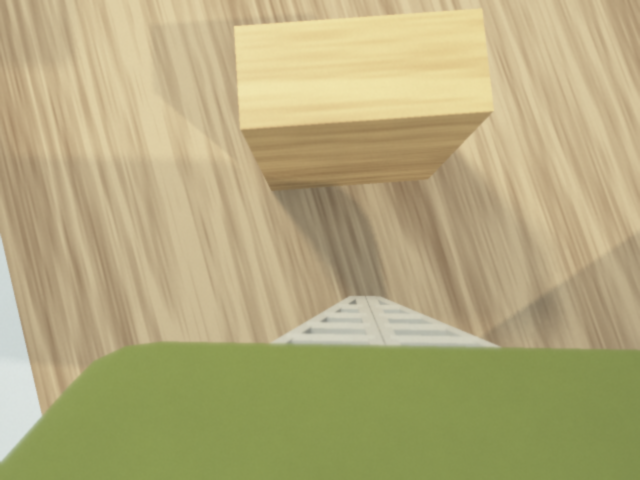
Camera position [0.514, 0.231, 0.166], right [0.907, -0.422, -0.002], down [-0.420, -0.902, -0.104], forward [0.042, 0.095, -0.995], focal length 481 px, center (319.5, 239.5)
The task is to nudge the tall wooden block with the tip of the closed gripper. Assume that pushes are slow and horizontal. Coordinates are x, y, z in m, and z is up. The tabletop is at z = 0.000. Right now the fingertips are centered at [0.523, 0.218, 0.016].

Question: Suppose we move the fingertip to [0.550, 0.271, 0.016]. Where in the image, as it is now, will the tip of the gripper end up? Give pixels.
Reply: [371, 129]

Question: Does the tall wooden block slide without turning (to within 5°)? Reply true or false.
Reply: false

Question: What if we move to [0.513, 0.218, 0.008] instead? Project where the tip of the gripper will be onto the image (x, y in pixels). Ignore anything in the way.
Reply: [335, 325]

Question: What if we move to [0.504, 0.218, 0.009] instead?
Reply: [309, 338]

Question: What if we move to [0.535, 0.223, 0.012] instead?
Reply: [391, 284]

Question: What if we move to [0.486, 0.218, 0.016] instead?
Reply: [254, 365]
